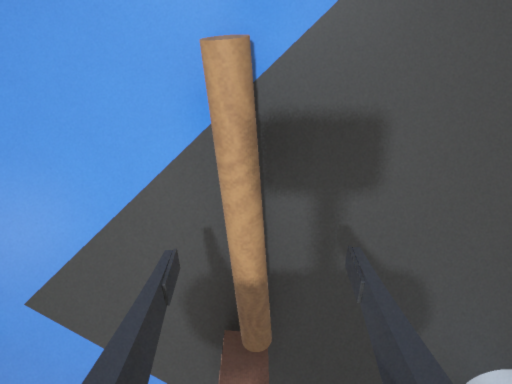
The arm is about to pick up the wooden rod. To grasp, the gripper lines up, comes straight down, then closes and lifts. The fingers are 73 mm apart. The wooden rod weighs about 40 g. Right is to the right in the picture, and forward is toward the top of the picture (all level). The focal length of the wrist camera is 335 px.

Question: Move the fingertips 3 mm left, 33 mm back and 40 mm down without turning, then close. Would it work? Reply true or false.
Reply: true
